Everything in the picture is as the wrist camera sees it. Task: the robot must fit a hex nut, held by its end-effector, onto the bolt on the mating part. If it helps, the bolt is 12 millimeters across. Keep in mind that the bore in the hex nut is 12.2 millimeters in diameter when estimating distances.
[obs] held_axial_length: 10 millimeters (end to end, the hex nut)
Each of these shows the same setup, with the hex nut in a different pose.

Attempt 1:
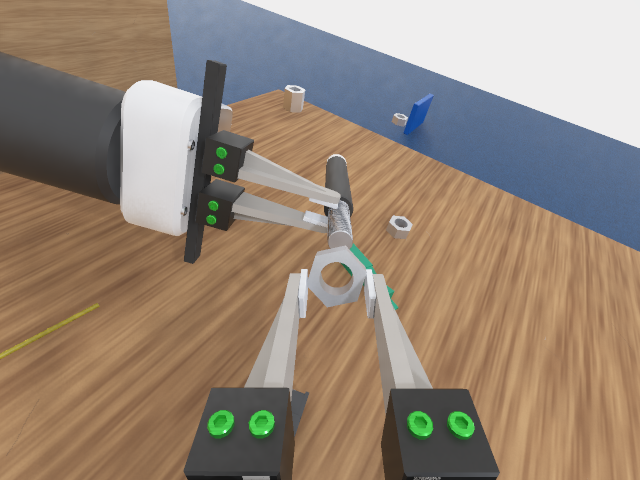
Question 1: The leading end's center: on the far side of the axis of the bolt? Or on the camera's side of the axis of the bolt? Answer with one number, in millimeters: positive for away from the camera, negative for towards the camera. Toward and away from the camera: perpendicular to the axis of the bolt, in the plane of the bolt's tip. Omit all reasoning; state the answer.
0.1
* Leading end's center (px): [336, 272]
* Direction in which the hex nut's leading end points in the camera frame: [0.03, -0.13, 0.99]

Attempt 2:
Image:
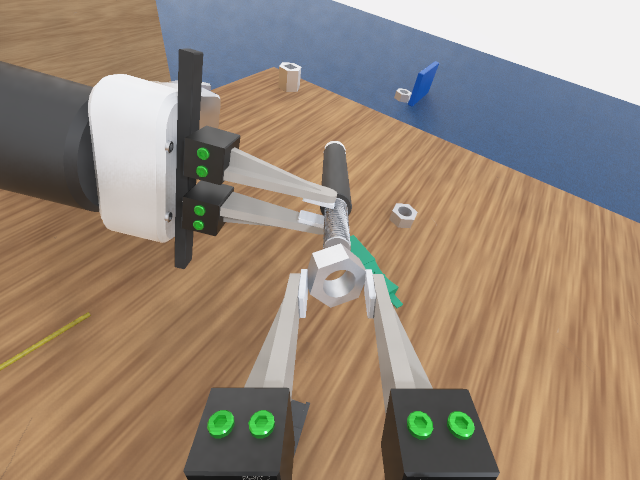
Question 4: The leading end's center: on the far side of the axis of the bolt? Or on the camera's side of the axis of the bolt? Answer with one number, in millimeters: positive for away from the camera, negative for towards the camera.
0.1
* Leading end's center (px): [332, 267]
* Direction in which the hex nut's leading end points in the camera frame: [-0.26, -0.51, 0.82]

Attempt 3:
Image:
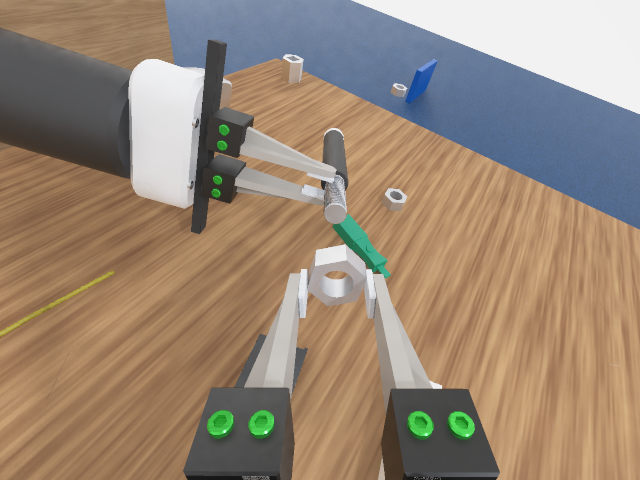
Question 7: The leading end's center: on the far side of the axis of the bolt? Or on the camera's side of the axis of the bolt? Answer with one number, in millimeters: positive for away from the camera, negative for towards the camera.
-0.1
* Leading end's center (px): [336, 267]
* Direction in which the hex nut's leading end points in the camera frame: [0.00, -0.53, 0.84]

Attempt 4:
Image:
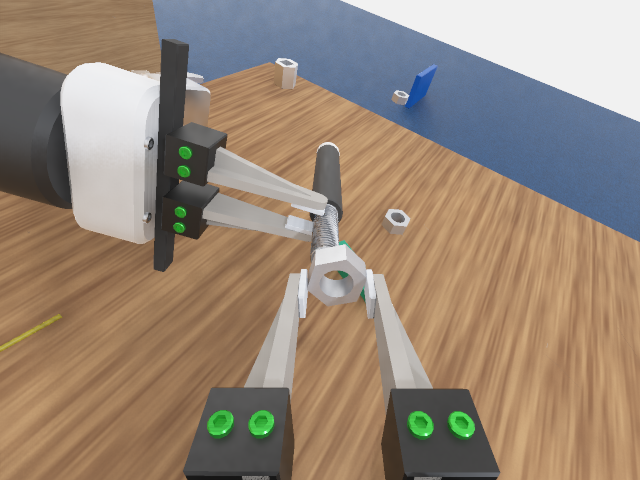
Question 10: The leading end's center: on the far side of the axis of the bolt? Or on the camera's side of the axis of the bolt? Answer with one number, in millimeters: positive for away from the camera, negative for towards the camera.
0.5
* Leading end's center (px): [336, 267]
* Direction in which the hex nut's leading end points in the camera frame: [0.00, -0.52, 0.85]

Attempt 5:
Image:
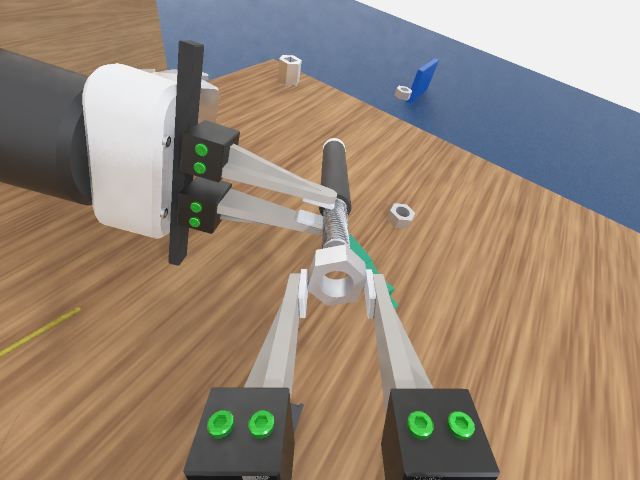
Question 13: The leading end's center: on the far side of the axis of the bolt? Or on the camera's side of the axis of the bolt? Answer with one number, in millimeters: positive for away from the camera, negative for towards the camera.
0.0
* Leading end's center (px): [336, 267]
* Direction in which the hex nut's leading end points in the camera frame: [0.00, -0.54, 0.84]

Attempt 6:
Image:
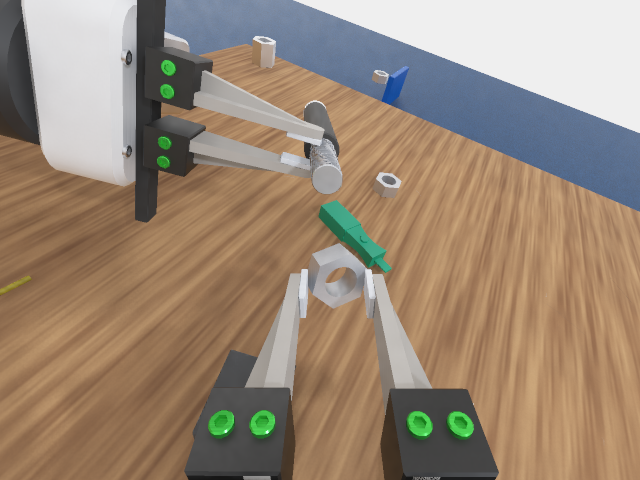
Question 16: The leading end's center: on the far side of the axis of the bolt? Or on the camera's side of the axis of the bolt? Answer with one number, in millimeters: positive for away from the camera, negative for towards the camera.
31.3
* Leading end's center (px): [331, 269]
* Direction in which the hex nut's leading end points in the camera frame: [-0.34, -0.39, 0.86]

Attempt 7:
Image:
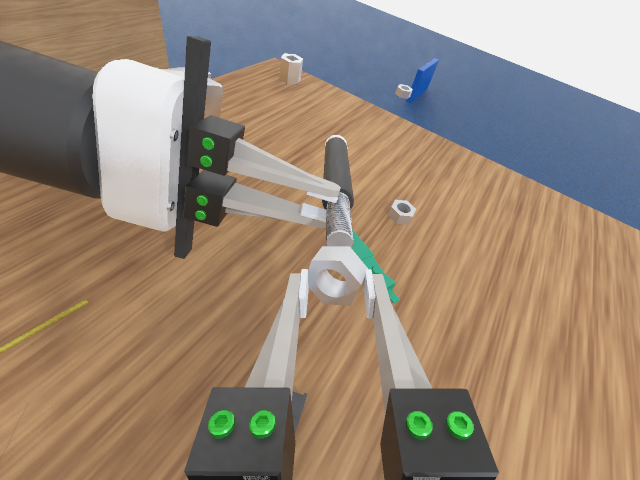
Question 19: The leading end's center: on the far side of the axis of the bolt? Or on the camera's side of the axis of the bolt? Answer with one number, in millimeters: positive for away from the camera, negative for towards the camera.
1.5
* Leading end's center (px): [340, 268]
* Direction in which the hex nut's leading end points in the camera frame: [0.35, -0.48, 0.81]

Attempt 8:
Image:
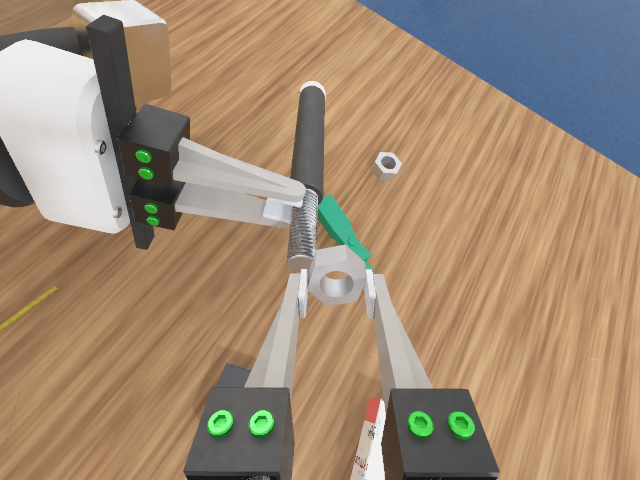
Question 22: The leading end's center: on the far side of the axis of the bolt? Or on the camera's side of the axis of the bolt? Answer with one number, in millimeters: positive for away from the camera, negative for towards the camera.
-4.3
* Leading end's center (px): [336, 267]
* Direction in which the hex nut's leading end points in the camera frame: [0.00, -0.54, 0.84]
